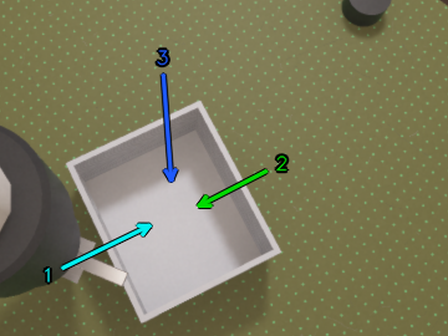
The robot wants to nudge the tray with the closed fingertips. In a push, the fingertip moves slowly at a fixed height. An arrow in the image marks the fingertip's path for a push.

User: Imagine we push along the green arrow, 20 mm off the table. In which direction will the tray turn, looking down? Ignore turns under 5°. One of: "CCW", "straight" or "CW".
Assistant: straight

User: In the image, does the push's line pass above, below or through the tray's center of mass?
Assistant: Through it

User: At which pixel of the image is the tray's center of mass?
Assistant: (172, 215)

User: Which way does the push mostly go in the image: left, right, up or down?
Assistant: left

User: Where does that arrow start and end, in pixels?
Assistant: From (265, 171) to (199, 205)
